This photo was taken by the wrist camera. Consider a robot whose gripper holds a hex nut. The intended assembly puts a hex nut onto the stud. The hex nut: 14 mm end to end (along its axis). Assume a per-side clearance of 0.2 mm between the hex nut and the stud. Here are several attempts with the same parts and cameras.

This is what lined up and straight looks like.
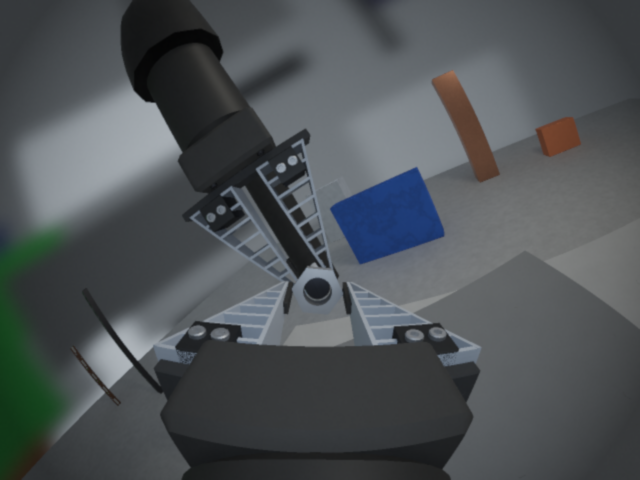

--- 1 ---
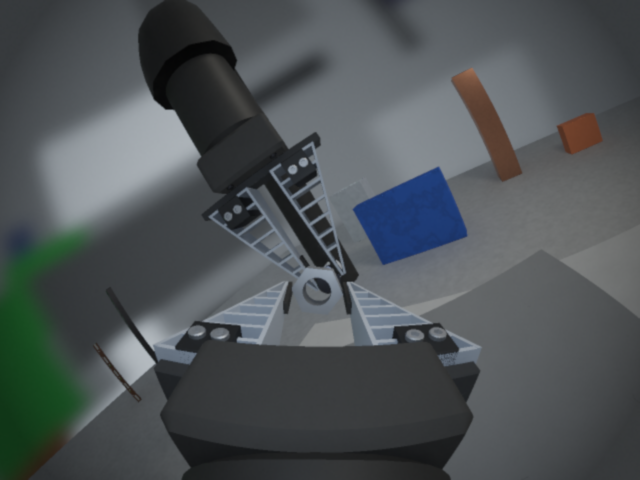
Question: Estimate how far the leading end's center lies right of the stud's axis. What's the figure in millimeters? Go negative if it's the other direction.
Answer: -5.2
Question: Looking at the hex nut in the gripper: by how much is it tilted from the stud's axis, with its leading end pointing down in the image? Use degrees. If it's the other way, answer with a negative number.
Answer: 0
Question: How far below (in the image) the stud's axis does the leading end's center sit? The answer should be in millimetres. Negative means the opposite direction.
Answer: +2.0
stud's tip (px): (328, 282)
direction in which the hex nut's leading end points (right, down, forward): [0.08, 0.02, 1.00]

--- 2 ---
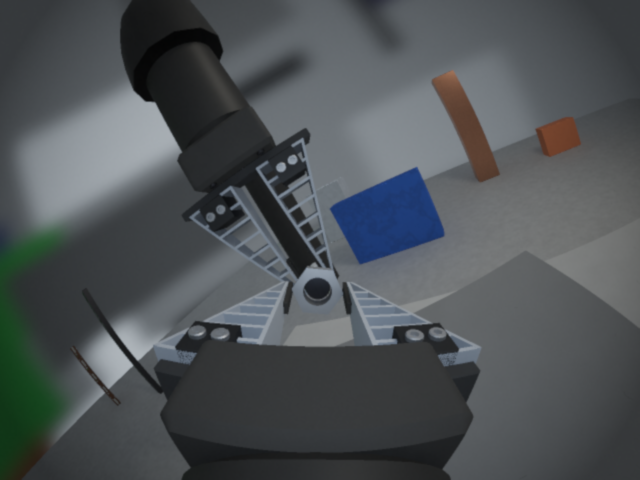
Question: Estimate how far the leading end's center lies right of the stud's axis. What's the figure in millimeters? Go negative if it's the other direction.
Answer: -0.1
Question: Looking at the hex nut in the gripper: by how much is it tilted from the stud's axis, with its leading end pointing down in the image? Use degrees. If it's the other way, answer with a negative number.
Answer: 0
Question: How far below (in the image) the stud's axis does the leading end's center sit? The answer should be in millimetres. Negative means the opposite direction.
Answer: +0.1
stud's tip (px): (317, 287)
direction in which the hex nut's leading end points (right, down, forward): [-0.01, 0.01, 1.00]

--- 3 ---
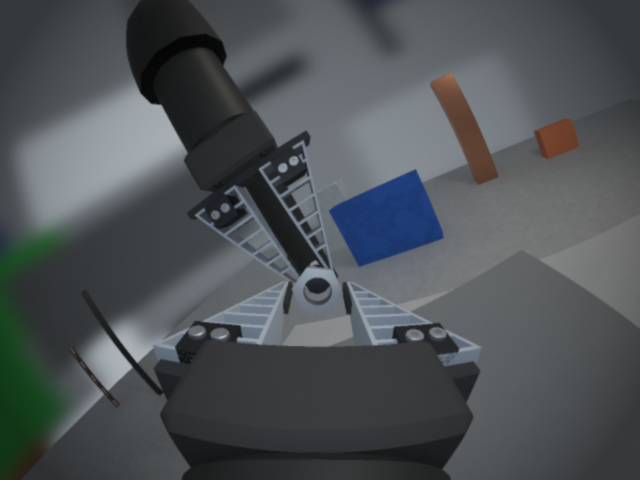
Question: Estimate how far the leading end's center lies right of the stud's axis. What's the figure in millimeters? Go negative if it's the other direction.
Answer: 0.0
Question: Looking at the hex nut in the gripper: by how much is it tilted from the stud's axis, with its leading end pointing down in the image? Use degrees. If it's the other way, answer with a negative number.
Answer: +1
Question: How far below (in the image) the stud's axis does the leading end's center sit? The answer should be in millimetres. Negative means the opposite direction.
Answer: +2.4
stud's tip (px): (317, 282)
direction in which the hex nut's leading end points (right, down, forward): [-0.02, 0.04, 1.00]
